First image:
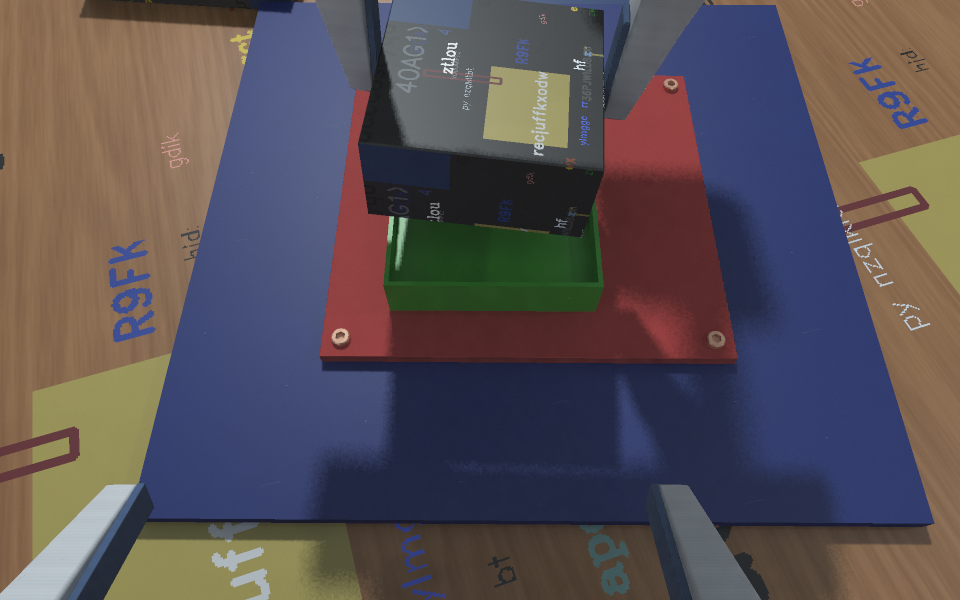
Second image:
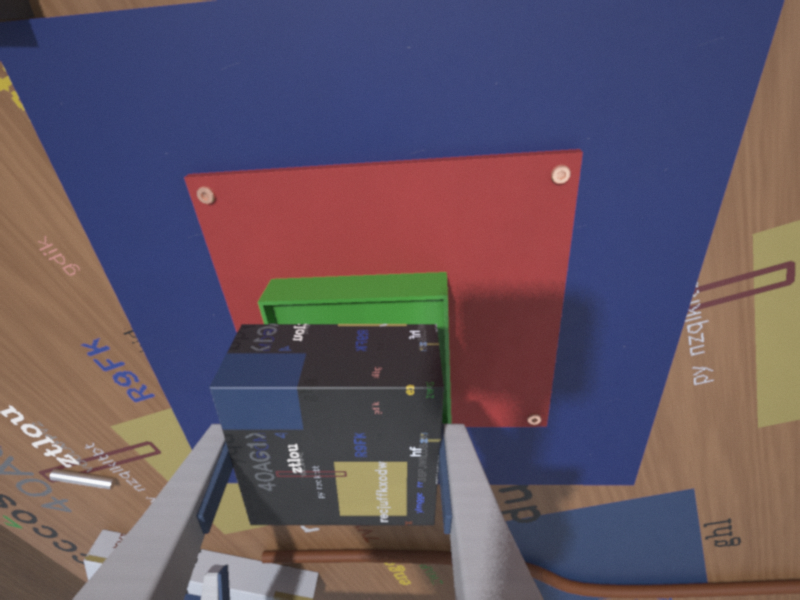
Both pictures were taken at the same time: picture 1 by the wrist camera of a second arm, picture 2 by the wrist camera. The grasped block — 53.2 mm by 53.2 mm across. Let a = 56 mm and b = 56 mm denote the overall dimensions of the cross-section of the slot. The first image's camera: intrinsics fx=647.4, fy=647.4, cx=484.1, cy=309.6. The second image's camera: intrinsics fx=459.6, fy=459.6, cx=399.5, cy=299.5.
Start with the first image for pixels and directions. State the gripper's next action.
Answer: Tilt the grasped block's rear end 4° to the left, pivoting on its leading end. Turn it 5° anticlockwise, as seen from its rear end. Shift the grasped block 3 mm to the right and 5 mm toward the viewer. Then push it straight in.
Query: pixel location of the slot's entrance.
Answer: [493, 197]
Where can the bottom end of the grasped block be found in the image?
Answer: [484, 146]
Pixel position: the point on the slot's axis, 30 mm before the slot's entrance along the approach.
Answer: [495, 121]
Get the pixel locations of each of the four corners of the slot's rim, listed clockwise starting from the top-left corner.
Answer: [402, 123], [584, 124], [598, 282], [388, 281]
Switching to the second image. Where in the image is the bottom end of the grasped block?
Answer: [345, 395]
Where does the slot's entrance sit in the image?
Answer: [362, 371]
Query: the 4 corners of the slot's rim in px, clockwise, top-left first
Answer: [262, 305], [443, 299], [448, 428], [298, 429]
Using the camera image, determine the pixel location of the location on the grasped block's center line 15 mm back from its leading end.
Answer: [339, 433]
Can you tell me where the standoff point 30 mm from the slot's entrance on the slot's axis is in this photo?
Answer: [348, 442]
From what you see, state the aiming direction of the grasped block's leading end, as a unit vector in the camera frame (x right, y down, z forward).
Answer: [0.00, -0.53, 0.85]
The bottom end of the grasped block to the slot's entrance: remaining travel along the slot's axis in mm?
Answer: 16 mm
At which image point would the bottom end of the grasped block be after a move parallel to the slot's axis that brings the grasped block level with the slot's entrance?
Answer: [353, 360]
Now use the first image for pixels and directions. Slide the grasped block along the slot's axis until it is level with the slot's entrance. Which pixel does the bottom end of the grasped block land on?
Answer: [484, 184]
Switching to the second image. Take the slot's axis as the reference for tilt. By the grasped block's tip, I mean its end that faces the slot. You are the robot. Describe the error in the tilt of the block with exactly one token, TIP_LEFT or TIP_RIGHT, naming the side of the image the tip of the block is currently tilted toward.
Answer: TIP_LEFT
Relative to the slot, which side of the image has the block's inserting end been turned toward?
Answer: Left
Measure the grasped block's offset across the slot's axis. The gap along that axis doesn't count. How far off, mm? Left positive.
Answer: 4 mm
